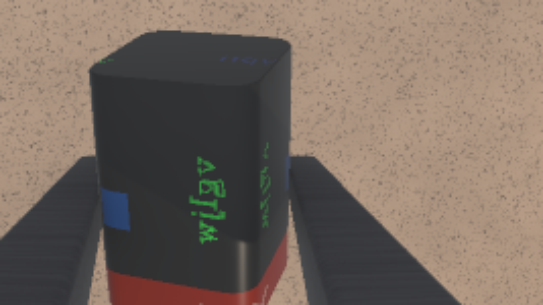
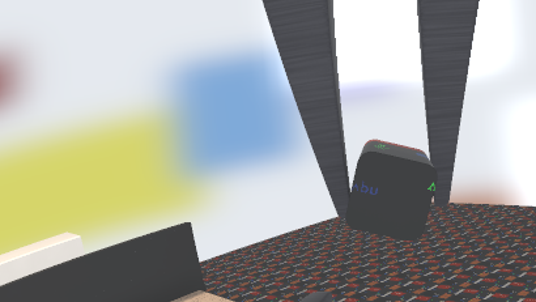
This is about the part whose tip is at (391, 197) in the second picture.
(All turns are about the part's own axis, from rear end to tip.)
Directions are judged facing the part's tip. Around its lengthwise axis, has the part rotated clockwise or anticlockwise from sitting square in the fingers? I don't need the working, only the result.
clockwise
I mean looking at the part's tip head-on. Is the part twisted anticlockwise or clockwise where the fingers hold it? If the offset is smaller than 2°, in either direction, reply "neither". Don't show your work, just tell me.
clockwise
